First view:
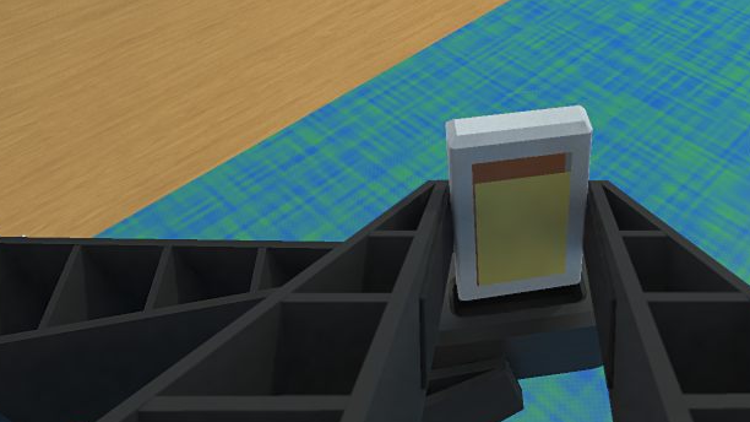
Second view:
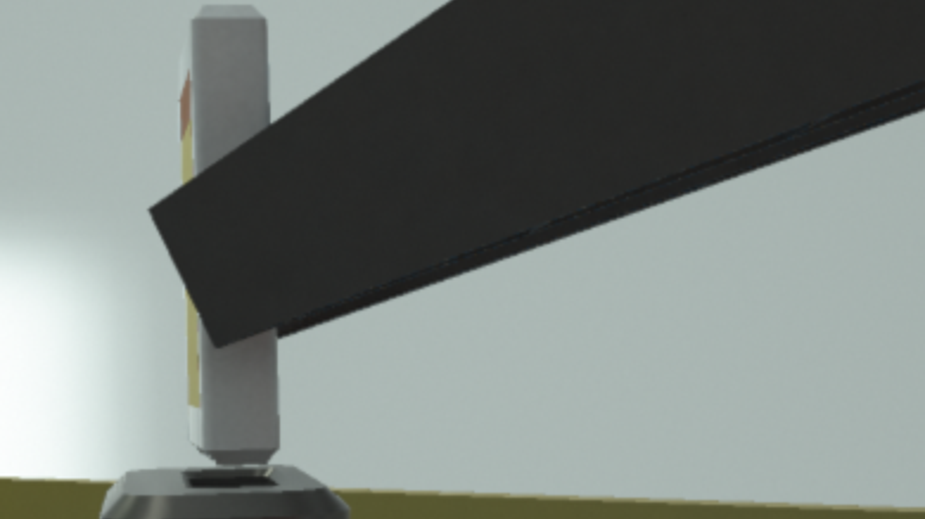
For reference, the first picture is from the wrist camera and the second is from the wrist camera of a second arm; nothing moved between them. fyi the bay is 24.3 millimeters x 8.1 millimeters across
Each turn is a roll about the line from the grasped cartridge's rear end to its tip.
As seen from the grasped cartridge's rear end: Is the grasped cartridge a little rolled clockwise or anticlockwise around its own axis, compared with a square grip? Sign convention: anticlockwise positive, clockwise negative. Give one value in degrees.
10
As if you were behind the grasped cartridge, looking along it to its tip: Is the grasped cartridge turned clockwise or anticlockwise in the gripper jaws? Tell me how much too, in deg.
Anticlockwise, 10 degrees
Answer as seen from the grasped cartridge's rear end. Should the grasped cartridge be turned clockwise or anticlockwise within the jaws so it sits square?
Clockwise
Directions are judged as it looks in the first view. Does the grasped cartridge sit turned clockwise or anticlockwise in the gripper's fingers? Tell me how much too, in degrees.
Anticlockwise, 10 degrees
